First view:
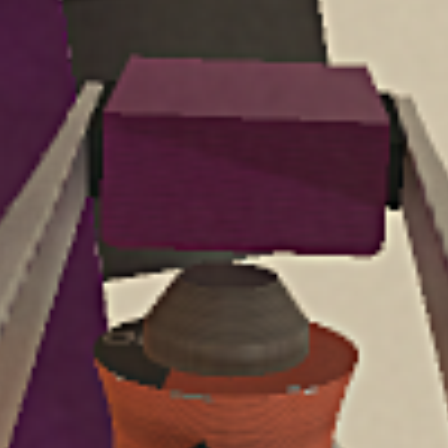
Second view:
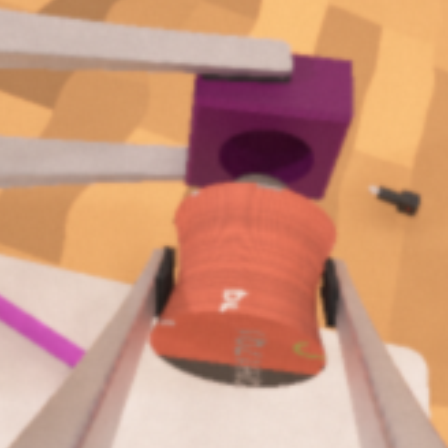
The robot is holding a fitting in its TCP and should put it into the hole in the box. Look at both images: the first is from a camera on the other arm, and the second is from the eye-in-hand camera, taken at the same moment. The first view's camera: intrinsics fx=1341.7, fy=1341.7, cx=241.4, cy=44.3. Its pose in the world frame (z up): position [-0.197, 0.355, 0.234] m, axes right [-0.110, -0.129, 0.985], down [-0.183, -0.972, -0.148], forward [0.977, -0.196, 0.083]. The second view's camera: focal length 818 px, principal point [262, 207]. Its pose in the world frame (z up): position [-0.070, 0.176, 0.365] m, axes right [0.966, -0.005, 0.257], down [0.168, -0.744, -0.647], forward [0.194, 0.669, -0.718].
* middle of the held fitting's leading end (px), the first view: [228, 275]
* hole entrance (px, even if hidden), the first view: [236, 210]
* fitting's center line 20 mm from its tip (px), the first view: [223, 429]
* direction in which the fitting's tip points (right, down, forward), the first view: [0.03, -0.99, -0.10]
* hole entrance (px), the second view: [266, 159]
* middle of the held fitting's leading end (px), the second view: [260, 192]
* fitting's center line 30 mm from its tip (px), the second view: [242, 320]
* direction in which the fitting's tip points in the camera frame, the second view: [0.12, -0.82, 0.55]
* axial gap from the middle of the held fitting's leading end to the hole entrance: 8 mm
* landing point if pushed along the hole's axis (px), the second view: [262, 161]
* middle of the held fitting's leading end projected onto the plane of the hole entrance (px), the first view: [230, 211]
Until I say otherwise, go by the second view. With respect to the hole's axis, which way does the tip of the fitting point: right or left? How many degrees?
right, 5 deg
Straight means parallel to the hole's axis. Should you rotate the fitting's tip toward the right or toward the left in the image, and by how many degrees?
Toward the left, 5°
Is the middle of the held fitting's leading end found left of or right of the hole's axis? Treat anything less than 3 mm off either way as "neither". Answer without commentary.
neither
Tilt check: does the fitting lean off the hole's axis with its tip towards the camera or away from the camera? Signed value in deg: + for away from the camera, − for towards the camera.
1
